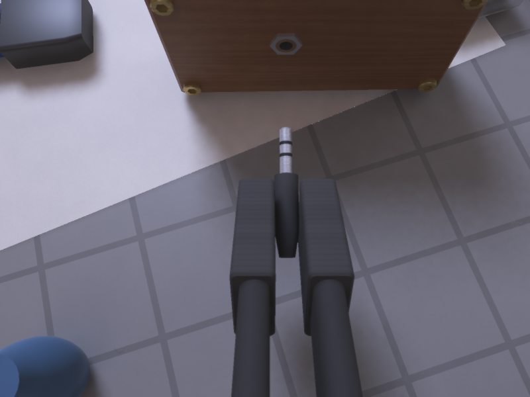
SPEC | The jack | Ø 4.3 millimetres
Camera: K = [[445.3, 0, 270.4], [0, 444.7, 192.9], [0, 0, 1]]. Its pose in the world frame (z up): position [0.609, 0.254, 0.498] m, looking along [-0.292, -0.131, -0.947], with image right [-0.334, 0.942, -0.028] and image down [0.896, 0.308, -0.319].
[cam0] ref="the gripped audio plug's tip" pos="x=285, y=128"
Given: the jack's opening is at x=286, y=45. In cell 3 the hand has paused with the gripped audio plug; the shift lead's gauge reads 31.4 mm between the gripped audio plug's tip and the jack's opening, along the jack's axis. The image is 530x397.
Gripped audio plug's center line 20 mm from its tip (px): x=286, y=196
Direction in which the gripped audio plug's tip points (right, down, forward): [0.00, -0.98, 0.20]
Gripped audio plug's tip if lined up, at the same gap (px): x=287, y=135
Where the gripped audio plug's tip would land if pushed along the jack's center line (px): x=284, y=37

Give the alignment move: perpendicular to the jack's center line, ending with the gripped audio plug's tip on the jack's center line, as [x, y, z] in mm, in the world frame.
[-0.2, 0.4, -4.2]

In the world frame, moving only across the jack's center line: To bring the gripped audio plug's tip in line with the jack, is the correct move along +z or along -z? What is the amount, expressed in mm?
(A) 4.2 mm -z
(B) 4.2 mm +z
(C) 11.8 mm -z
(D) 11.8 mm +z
A

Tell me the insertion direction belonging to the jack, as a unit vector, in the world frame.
[-0.94, -0.33, 0.00]

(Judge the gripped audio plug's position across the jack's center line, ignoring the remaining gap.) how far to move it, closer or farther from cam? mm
farther, 4.3 mm

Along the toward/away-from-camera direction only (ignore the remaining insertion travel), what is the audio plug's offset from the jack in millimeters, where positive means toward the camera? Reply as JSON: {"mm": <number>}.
{"mm": 4.3}

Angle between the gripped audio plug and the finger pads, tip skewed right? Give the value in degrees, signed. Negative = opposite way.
0

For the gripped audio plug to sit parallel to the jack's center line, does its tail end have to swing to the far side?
No

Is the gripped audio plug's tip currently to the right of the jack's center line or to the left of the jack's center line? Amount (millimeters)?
0.4 mm left
